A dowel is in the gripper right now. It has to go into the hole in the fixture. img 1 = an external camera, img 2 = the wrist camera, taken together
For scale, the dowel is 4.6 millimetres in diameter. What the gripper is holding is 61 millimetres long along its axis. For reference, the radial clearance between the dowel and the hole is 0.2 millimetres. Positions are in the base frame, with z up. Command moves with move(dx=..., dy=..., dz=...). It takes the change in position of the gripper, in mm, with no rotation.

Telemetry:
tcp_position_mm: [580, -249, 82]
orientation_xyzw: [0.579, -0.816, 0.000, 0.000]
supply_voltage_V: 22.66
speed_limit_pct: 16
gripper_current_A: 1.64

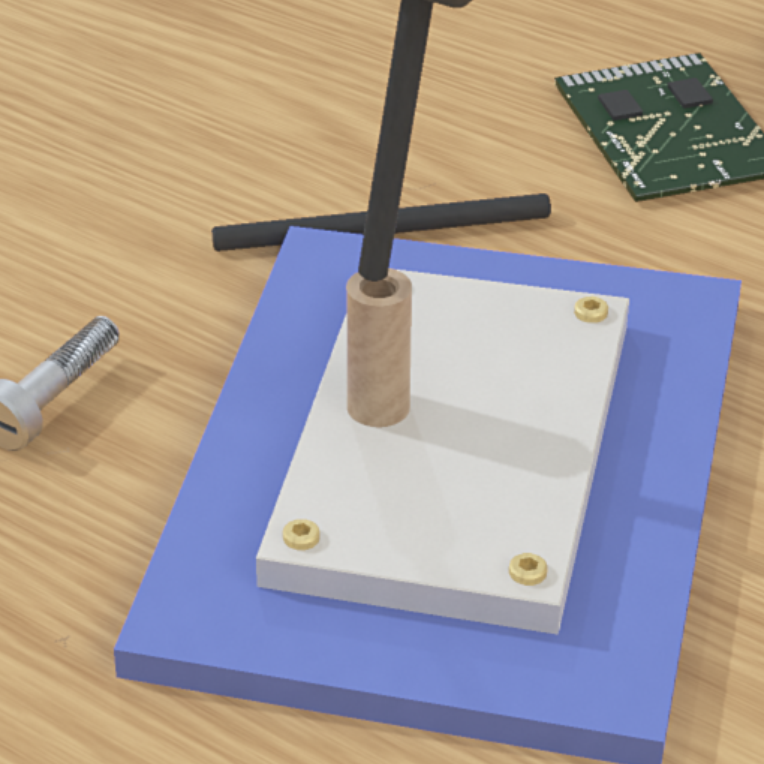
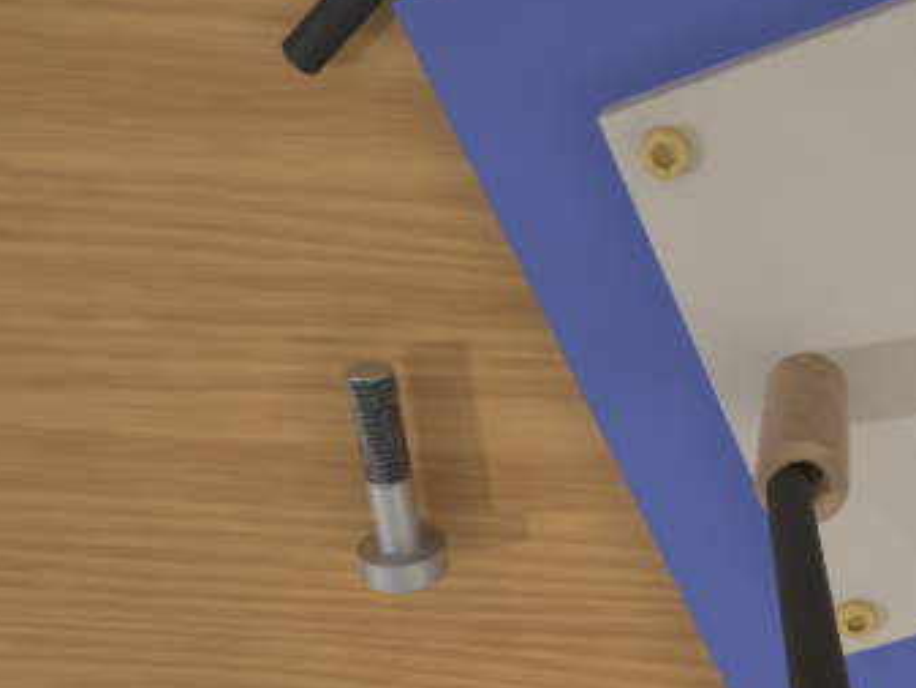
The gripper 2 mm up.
move(dx=0, dy=0, dz=2)
